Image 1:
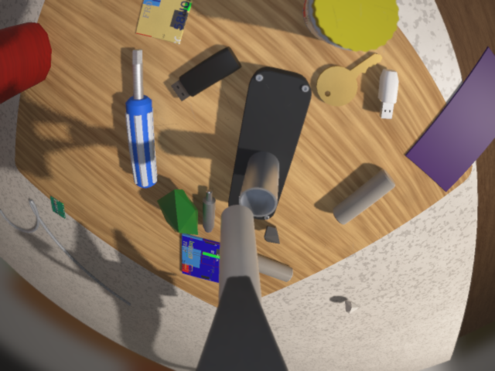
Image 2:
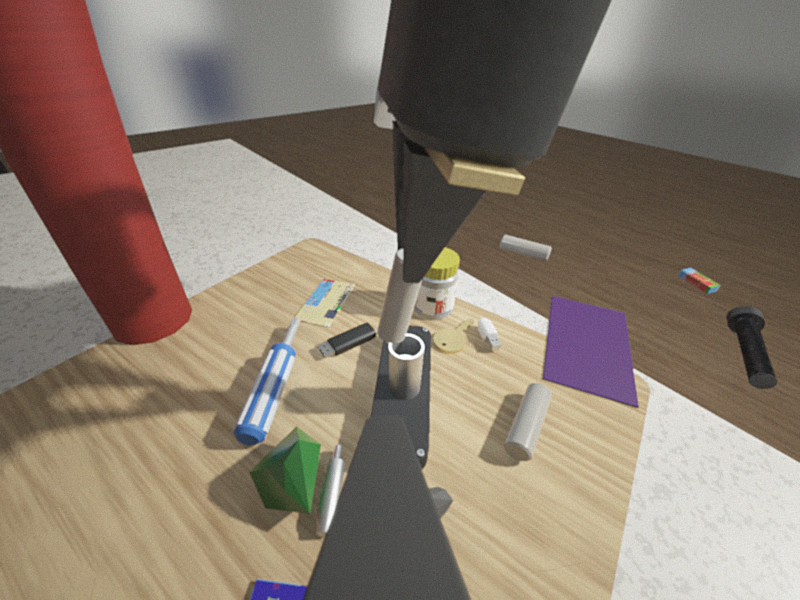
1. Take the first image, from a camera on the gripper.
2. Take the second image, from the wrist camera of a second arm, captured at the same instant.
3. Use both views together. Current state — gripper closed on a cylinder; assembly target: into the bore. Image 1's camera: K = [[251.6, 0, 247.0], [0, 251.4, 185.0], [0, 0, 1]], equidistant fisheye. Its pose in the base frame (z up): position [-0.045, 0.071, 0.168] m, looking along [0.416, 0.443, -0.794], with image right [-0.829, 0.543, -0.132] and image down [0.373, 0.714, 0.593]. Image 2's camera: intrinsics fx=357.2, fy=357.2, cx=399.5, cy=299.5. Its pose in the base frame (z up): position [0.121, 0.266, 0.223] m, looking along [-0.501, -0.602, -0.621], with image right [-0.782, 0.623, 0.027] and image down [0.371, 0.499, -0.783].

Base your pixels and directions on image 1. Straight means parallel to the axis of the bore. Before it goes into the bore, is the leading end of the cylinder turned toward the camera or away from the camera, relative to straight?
away
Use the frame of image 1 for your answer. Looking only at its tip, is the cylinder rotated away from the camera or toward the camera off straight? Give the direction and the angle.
Away from the camera, 2°
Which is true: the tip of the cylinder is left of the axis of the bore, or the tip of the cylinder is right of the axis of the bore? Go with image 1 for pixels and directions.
left
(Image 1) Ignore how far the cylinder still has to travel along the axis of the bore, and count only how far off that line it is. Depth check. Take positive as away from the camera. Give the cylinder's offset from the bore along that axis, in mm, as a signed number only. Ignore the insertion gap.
+2
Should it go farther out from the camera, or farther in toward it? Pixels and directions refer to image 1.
Farther in toward the camera, 2 mm.
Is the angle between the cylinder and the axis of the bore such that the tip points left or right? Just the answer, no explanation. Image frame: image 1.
left
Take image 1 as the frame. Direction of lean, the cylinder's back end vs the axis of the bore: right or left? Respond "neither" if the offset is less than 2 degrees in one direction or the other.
right
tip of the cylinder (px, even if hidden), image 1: (237, 215)
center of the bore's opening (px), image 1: (257, 202)
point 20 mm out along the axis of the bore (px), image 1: (254, 227)
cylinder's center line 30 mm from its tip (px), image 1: (238, 258)
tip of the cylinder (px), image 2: (390, 334)
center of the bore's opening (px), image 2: (406, 346)
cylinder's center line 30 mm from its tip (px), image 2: (400, 296)
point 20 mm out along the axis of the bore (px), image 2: (407, 323)
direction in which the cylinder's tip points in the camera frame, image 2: [-0.21, 0.79, 0.58]
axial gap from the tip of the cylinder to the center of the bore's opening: 11 mm
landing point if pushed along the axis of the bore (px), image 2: (390, 347)
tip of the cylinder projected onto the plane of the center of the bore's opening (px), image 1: (240, 202)
